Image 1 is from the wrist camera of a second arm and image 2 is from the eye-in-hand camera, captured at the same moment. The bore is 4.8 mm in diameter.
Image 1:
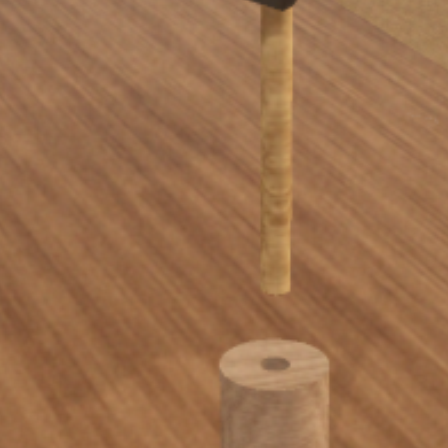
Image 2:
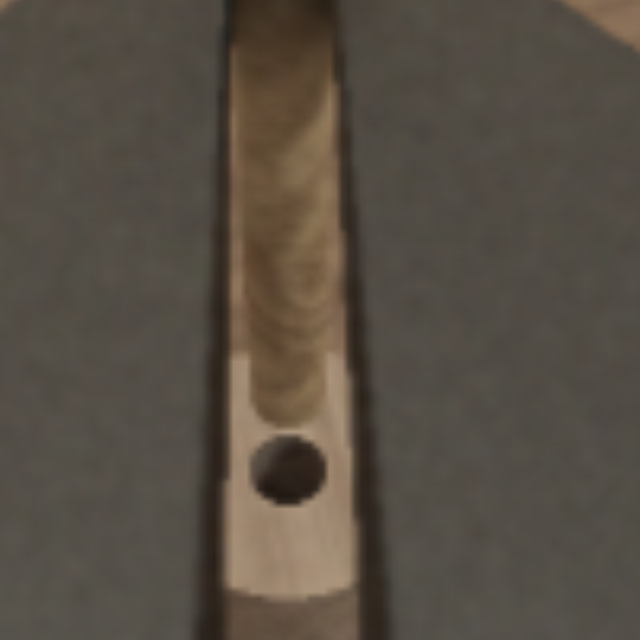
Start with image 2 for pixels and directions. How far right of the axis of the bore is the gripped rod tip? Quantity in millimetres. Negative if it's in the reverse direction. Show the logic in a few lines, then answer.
Bottom at (288, 396), bore at (288, 470)
Gap along the axis ≈ 12.6 mm
Pushed straight in, it lands at (289, 469)
Its miss has a component of 1.6 px right
Scale that way ≈ 16.27 px/mm
Offset = 1.6 / 16.27 = 0.1 mm
Answer: 0.1

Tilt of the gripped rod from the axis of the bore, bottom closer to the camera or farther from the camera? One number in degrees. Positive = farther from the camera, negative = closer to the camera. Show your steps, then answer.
Bottom at (288, 396)
30 mm back along its center line: (284, 169)
If it were straight, that would be at (285, 169)
The difference has a component of 0.0 px farther from the camera
At about 18.32 px/mm, that's 0.0 / 18.32 = 0.0 mm
Its back end leans asin(0.0 / 30) = 0° that way
Answer: 0
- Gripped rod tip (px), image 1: (275, 289)
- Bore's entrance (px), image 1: (274, 364)
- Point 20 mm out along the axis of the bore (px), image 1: (275, 243)
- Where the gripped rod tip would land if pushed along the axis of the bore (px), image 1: (275, 364)
